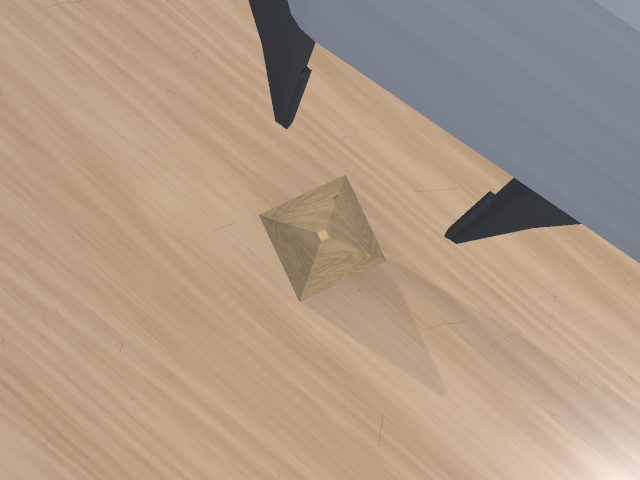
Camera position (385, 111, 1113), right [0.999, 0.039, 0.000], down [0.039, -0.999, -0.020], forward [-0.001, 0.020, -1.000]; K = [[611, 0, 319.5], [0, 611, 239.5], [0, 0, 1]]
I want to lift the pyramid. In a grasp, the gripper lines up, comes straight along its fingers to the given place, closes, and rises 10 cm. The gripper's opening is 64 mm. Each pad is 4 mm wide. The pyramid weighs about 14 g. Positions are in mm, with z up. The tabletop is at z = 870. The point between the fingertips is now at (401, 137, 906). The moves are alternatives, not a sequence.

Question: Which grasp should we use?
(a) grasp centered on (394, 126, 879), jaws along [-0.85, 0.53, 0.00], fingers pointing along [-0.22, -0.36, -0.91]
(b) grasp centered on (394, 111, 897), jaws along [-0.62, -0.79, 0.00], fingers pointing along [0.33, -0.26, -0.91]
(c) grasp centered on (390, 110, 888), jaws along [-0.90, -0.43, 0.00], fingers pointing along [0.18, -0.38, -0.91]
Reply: (c)
